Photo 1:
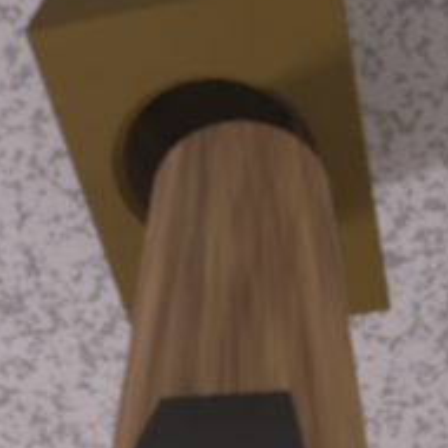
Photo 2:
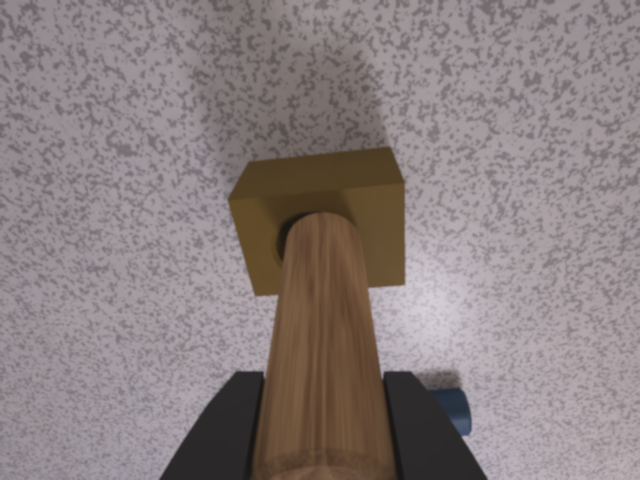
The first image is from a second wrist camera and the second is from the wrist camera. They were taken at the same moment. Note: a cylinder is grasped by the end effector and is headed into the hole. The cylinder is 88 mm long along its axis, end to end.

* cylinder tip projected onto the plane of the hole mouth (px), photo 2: (323, 240)
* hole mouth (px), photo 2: (312, 248)
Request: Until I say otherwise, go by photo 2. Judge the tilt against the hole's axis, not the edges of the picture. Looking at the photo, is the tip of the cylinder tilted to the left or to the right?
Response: To the left.
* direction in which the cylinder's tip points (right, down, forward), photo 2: [0.00, -0.53, 0.85]
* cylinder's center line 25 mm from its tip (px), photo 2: (323, 283)
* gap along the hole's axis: 1.4 mm
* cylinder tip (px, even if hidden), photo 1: (241, 191)
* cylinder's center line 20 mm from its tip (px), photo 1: (241, 266)
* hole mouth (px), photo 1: (214, 166)
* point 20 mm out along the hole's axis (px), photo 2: (309, 280)
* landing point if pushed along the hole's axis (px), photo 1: (241, 187)
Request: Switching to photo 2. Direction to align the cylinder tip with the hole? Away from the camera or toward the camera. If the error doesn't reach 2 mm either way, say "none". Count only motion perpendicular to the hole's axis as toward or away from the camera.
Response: away
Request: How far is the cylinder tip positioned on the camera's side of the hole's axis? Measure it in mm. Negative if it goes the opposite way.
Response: 4.4
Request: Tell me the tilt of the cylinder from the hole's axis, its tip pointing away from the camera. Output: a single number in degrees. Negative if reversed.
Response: -1
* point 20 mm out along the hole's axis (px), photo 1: (211, 235)
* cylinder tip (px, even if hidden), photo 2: (323, 242)
